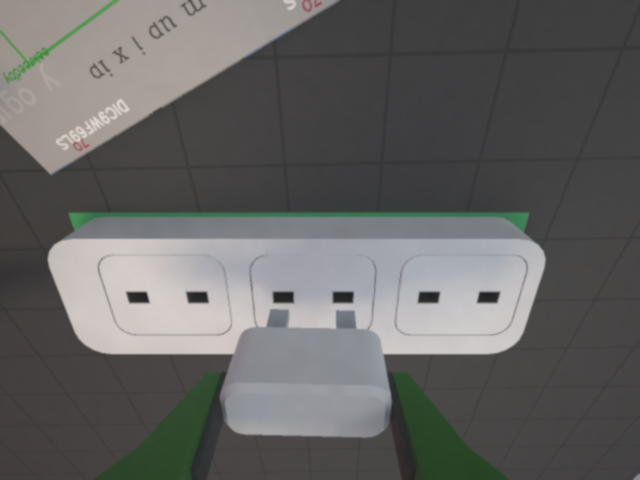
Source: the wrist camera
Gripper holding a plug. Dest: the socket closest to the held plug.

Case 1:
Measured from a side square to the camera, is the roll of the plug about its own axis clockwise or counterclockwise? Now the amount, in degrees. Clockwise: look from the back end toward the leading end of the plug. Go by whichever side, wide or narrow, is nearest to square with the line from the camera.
3.9 degrees counterclockwise
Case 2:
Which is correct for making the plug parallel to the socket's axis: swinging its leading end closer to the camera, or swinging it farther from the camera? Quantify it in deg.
0.3 degrees closer
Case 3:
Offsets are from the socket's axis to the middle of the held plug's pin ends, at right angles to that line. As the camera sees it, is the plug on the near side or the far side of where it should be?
the near side
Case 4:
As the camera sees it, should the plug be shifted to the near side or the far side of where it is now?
the far side
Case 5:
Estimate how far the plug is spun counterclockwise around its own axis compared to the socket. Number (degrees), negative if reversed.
0.0
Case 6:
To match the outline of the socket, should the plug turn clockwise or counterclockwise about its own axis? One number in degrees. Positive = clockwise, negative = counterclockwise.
0.0
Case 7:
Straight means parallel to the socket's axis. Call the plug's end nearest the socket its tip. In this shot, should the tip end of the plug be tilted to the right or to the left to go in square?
It should be tilted to the left.
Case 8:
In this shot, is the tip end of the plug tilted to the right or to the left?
It's tilted to the right.
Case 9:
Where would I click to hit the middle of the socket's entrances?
(313, 297)
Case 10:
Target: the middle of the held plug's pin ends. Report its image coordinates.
(312, 313)
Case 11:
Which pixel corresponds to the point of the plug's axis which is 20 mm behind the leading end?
(309, 357)
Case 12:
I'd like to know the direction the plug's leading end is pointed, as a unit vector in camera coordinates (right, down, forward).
[0.03, -0.44, 0.90]
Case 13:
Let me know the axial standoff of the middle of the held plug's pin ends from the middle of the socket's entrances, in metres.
0.0110
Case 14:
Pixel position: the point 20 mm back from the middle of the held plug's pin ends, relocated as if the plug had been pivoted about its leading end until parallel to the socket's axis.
(311, 357)
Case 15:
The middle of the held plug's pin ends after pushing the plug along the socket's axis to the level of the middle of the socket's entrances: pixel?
(313, 294)
